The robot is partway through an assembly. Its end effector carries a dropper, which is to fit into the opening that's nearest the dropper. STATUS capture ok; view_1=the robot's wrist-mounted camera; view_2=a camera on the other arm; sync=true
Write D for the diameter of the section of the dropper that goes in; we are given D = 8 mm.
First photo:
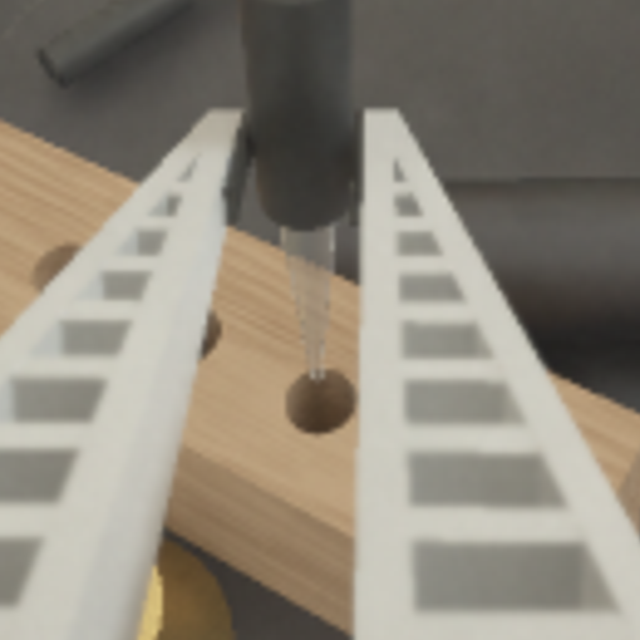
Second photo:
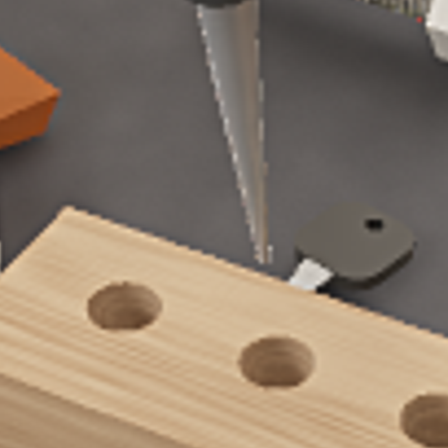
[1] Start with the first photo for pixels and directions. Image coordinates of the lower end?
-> [316, 376]
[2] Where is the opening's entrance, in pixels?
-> [320, 400]
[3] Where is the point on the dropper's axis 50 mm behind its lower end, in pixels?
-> [304, 174]
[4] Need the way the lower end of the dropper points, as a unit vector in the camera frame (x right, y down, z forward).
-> [0.01, 0.65, 0.76]
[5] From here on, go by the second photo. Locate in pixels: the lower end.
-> [264, 260]
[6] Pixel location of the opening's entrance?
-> [277, 362]
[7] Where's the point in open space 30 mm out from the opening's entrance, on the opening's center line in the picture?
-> [276, 202]
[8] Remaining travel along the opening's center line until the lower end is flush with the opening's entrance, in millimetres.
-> 16.1 mm
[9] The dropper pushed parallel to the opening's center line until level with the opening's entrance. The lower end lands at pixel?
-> [265, 342]
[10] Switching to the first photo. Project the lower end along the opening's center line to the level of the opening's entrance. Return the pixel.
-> [329, 425]
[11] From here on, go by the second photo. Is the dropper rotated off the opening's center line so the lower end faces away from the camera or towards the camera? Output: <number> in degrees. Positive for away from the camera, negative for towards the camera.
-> 1
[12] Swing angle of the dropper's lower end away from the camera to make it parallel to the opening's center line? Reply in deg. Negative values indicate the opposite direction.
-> -1
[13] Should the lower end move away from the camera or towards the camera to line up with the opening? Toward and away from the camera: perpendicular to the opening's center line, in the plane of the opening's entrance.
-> Towards
